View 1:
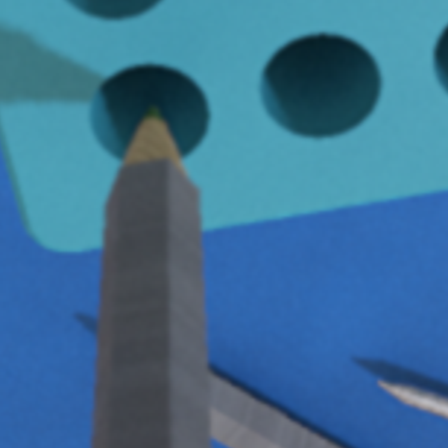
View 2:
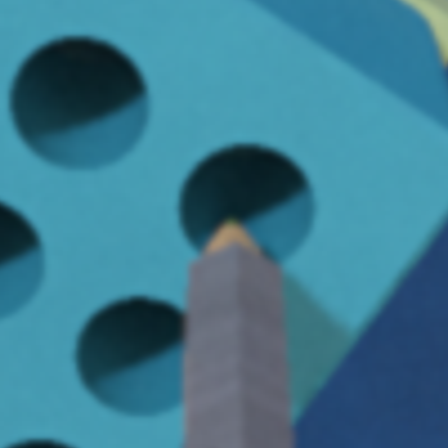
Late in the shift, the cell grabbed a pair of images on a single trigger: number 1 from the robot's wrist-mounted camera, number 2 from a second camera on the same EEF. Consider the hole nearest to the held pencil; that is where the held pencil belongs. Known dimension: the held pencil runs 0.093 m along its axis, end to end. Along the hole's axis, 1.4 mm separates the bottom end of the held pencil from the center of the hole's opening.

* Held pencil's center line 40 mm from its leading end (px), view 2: (236, 422)

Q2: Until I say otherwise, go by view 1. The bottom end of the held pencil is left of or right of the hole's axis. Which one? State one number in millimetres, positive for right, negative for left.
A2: 0.3
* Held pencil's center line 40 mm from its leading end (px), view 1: (150, 387)

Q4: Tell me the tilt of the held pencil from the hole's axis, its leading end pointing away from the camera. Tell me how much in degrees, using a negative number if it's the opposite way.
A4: 0

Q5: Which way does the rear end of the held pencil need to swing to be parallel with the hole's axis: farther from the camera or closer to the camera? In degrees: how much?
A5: 0°

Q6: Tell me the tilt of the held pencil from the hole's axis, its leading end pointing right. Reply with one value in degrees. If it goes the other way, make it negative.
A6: 0

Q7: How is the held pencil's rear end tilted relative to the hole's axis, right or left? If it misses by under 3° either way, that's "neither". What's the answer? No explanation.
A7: neither
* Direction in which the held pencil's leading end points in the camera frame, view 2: [0.00, -0.50, 0.87]
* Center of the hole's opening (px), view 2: (246, 208)
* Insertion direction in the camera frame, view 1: [0.00, -0.38, 0.93]
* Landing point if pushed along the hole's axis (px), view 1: (152, 103)
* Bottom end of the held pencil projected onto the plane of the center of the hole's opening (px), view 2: (231, 218)

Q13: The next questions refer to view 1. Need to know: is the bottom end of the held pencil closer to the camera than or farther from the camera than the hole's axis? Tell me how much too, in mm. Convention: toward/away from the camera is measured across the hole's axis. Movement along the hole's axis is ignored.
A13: Closer, 1.6 mm
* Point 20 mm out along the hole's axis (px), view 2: (249, 296)
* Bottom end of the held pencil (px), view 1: (152, 110)
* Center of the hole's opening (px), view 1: (149, 116)
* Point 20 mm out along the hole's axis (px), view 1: (149, 234)
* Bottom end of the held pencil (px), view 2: (231, 224)
